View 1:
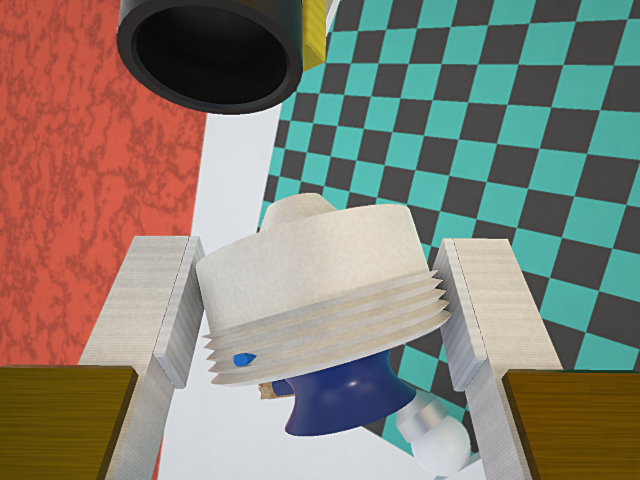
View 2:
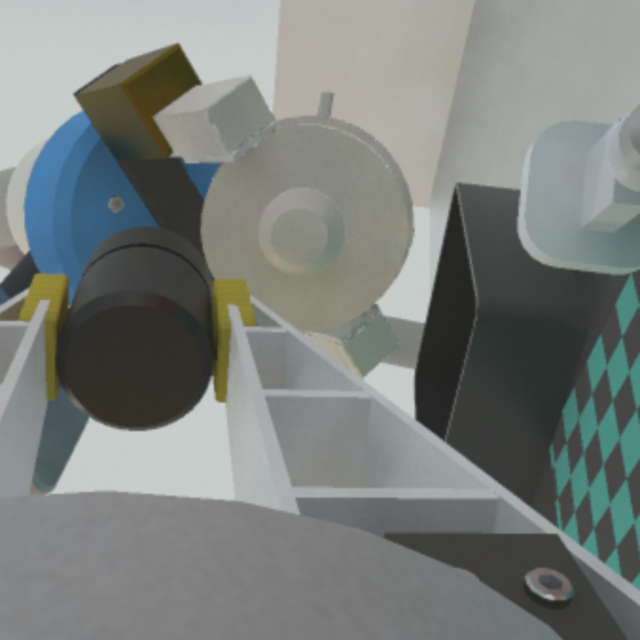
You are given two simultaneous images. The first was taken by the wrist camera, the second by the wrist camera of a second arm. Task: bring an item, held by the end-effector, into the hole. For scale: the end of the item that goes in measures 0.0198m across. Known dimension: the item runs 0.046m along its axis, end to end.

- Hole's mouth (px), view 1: [214, 67]
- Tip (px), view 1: [293, 203]
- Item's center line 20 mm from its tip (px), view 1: [317, 288]
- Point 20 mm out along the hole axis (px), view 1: [208, 187]
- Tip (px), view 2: [299, 236]
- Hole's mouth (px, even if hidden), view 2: [147, 288]
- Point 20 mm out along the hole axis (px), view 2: [152, 255]
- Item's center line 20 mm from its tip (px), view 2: [305, 225]
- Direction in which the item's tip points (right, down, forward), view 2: [-0.17, 0.22, -0.96]
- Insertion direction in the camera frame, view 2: [0.02, 0.40, -0.91]
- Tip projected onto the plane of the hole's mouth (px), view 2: [304, 254]
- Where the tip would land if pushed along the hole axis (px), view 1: [293, 156]

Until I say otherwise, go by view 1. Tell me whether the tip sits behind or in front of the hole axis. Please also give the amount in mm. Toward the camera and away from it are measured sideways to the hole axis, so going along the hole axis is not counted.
30 mm behind

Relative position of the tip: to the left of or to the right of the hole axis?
Right

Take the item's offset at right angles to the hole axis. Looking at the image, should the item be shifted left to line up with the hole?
Yes

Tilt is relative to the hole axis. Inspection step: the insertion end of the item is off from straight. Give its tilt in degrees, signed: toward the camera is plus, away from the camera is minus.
1.6°

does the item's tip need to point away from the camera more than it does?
yes
